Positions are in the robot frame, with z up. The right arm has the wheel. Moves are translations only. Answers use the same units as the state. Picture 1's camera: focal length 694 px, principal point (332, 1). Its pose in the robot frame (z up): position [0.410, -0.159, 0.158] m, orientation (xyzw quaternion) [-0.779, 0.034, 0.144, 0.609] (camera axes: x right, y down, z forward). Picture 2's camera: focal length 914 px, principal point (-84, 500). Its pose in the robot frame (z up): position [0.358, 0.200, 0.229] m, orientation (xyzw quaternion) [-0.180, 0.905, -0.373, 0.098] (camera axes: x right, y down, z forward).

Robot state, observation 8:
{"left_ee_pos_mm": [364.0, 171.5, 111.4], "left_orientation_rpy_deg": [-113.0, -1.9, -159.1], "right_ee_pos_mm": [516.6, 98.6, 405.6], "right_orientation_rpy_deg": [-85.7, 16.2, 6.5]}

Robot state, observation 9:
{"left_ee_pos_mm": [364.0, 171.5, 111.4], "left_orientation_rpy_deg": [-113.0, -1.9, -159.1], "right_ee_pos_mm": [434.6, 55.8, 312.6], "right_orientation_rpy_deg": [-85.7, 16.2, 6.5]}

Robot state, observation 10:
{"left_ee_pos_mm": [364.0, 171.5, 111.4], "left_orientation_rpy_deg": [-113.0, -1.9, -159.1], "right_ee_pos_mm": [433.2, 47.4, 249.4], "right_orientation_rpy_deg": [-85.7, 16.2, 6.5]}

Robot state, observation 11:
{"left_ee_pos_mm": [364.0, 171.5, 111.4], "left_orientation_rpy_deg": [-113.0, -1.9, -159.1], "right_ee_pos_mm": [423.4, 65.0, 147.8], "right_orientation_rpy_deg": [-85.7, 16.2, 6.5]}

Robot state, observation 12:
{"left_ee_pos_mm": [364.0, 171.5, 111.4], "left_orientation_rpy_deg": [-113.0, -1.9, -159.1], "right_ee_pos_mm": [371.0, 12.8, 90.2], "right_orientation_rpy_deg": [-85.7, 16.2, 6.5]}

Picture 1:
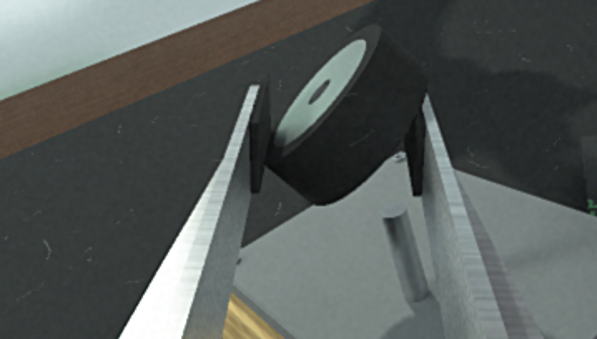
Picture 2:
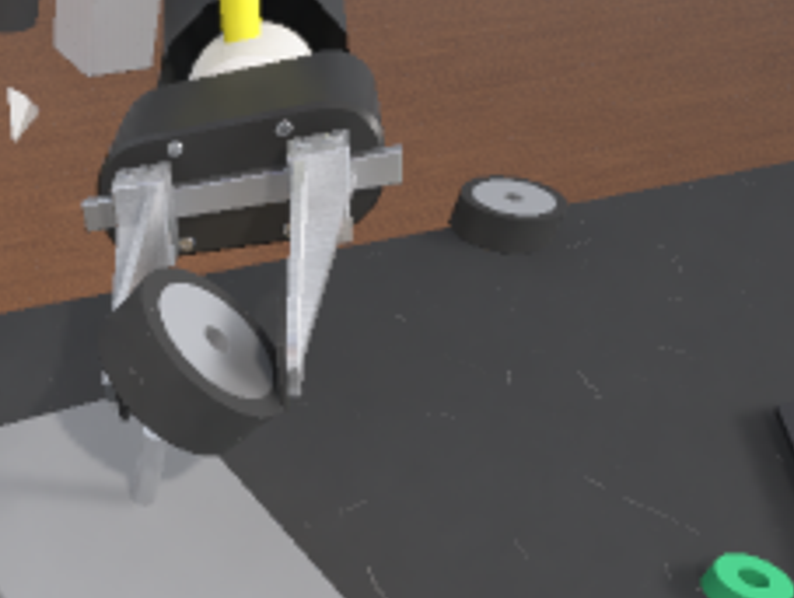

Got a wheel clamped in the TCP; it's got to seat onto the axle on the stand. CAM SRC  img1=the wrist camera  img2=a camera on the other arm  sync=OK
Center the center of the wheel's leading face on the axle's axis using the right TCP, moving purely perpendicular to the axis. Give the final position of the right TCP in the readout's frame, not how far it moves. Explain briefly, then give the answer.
Now at [371.0, 12.8, 90.2]
Move by [1.5, -4.5, 0.0]
x: 371.0 + 1.5 = 372.5
y: 12.8 - 4.5 = 8.3
z: 90.2 + 0.0 = 90.2
Answer: [372.5, 8.3, 90.2]
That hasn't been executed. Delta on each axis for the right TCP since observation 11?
[-52.4, -52.2, -57.6]
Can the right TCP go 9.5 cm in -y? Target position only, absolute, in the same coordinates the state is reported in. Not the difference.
[371.0, -82.2, 90.2]
